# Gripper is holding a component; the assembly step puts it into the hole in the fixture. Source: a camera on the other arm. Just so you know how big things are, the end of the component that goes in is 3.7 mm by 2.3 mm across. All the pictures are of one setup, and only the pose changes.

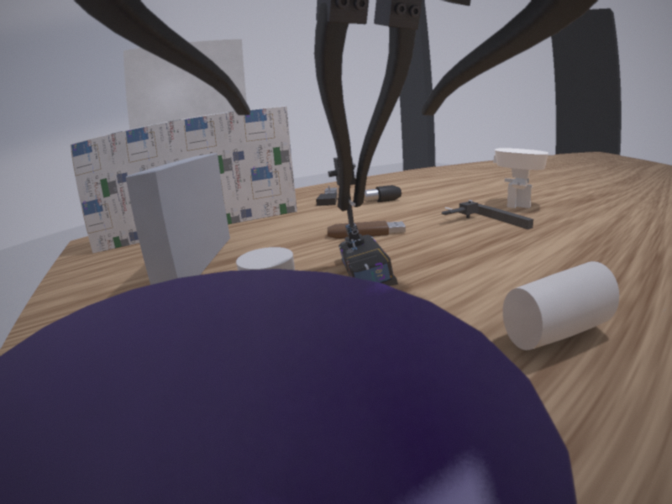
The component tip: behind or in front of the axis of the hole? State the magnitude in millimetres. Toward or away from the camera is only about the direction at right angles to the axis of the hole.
3 mm in front
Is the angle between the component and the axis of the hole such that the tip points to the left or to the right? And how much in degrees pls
6 degrees left
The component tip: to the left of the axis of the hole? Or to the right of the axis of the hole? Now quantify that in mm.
0 mm
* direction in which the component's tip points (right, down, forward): [0.14, 0.92, 0.37]

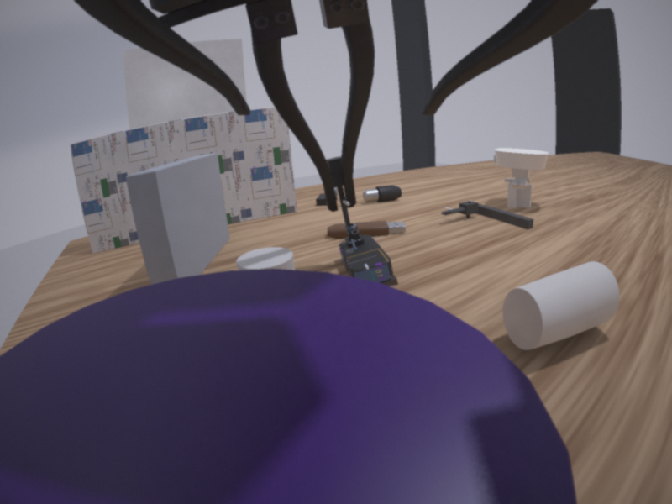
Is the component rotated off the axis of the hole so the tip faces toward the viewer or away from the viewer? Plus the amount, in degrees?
0 degrees
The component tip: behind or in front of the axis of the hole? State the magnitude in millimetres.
0 mm
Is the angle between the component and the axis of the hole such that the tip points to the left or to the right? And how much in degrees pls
2 degrees left
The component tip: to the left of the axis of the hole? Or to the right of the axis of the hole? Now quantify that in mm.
1 mm left
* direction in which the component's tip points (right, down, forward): [0.21, 0.90, 0.38]
